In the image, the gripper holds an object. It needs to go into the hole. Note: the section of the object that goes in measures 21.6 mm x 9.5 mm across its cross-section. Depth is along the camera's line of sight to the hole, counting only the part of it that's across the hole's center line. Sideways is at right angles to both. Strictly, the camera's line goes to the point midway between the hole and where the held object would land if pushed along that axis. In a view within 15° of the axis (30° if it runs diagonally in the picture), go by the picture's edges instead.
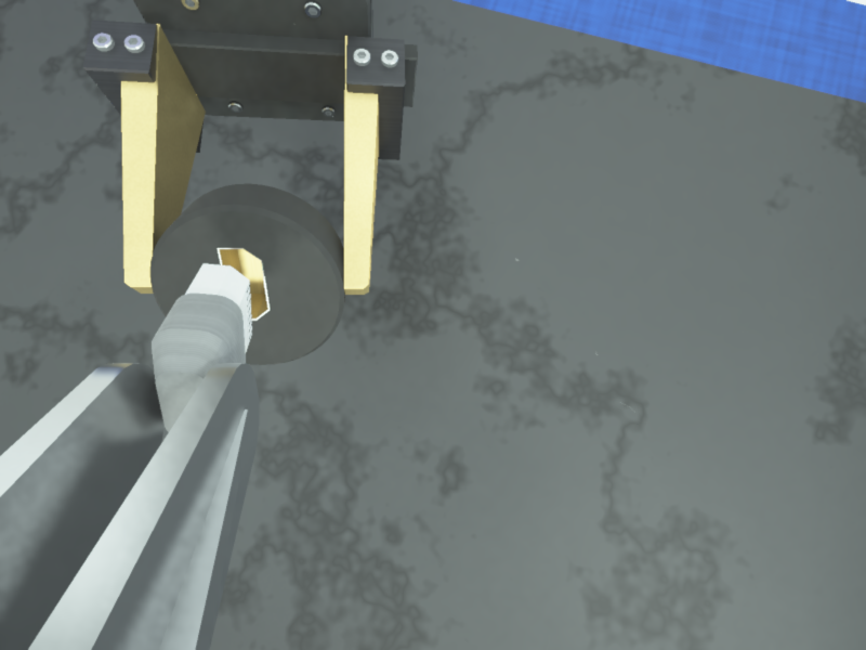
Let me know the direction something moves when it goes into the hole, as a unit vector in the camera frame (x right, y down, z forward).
[-0.09, -0.56, 0.82]
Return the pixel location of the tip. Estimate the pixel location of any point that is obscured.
(229, 305)
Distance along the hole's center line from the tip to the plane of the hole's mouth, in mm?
19.2 mm
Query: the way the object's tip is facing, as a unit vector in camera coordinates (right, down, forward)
[-0.10, -0.58, 0.81]
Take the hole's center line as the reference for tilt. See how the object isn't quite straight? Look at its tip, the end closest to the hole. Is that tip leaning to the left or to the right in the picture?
Left
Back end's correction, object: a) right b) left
b
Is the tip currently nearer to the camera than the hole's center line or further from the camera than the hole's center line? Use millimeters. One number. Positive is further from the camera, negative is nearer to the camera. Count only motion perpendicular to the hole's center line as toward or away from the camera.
-6.0
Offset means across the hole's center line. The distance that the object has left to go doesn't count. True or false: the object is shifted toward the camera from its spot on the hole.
True
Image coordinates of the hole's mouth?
(245, 285)
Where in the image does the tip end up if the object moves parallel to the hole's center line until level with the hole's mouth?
(249, 266)
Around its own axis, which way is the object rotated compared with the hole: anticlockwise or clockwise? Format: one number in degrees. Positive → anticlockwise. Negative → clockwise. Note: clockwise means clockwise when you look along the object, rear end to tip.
-6
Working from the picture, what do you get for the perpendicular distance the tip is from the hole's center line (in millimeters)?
6.2
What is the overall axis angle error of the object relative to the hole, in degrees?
2
